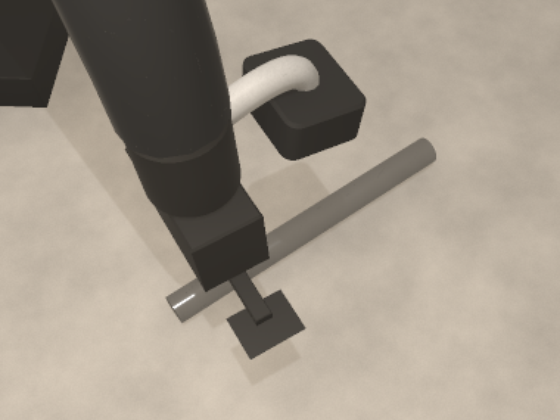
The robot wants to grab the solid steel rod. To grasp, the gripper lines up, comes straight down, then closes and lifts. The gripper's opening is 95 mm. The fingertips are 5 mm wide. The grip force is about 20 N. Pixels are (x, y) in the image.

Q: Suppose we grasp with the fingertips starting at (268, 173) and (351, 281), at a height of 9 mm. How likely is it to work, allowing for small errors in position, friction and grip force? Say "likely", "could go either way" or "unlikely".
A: could go either way
